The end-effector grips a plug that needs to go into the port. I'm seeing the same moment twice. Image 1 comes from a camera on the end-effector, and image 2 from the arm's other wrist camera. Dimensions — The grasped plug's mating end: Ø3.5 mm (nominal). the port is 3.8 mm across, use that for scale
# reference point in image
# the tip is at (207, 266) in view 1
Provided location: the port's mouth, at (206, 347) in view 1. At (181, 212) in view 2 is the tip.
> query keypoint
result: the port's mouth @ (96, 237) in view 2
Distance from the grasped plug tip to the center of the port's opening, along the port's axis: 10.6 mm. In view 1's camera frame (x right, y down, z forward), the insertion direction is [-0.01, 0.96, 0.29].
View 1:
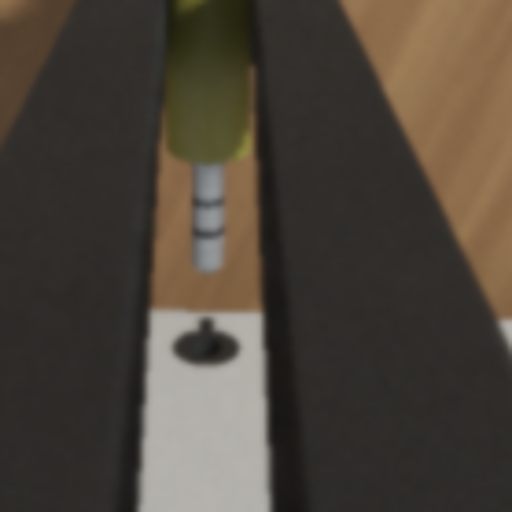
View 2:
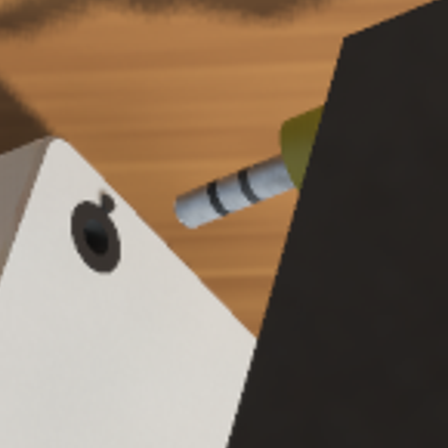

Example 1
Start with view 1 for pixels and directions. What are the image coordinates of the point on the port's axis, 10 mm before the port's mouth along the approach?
(206, 266)
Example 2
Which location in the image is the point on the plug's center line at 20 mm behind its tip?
(208, 94)
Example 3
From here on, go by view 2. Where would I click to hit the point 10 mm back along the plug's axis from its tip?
(269, 177)
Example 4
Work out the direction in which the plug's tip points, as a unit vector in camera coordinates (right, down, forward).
[-0.89, 0.34, 0.30]
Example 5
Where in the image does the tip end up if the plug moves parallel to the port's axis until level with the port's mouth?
(94, 245)
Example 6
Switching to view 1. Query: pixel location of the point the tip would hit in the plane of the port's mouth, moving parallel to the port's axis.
(206, 352)
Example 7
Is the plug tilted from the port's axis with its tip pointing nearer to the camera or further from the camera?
nearer
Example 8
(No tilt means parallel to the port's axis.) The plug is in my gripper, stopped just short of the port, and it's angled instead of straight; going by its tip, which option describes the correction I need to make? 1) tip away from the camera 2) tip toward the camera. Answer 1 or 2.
1
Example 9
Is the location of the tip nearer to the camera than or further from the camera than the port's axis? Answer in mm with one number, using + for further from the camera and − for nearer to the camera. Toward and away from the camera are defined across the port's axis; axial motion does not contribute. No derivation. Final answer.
-1.0
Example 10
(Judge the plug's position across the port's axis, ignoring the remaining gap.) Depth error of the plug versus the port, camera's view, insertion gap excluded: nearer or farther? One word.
nearer
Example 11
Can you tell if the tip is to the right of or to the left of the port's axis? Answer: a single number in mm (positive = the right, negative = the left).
0.1
